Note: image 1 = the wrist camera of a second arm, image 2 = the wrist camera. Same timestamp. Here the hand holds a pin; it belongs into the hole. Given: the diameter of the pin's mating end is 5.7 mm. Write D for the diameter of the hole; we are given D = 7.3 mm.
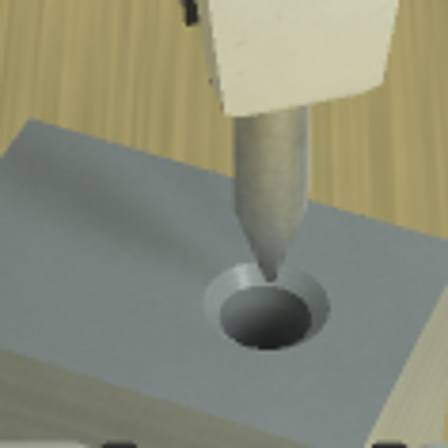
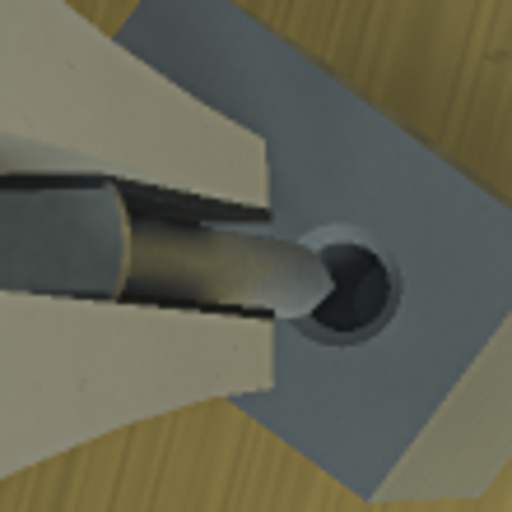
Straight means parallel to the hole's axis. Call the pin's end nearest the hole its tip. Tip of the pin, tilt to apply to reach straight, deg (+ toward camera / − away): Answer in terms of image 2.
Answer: -2°
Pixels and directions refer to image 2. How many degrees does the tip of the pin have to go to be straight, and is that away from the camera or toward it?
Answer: 2°, away from the camera
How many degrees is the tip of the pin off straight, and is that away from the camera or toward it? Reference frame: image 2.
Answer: 2°, toward the camera
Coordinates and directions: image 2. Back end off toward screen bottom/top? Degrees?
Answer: Toward screen bottom, 3°
